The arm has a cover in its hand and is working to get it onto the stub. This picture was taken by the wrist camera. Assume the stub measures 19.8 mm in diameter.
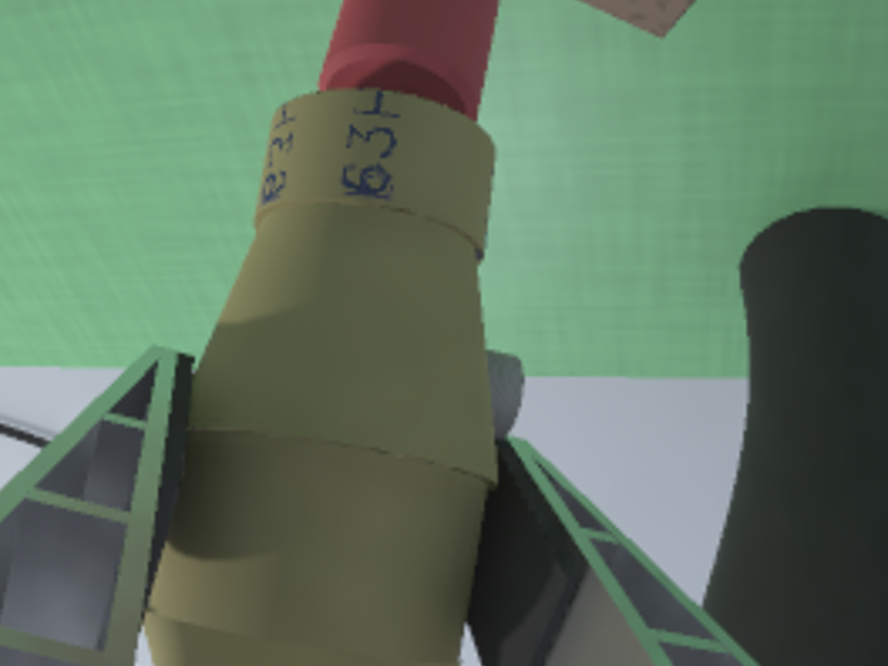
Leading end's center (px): (383,138)
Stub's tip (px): (395,107)
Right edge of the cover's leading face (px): (494,157)
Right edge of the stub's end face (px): (465,125)
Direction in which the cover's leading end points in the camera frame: [0.18, -0.97, 0.19]
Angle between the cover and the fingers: 61°
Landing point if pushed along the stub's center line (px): (389,115)

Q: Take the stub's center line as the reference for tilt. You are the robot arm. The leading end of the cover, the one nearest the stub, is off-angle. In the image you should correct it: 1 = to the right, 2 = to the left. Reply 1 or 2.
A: 1

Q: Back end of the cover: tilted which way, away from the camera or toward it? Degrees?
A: Away from the camera, 14°

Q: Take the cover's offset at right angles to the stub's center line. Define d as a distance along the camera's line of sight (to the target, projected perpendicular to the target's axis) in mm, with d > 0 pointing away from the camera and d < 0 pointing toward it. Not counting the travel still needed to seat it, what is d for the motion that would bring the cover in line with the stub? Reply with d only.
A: -2

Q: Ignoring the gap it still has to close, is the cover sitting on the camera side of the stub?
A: No
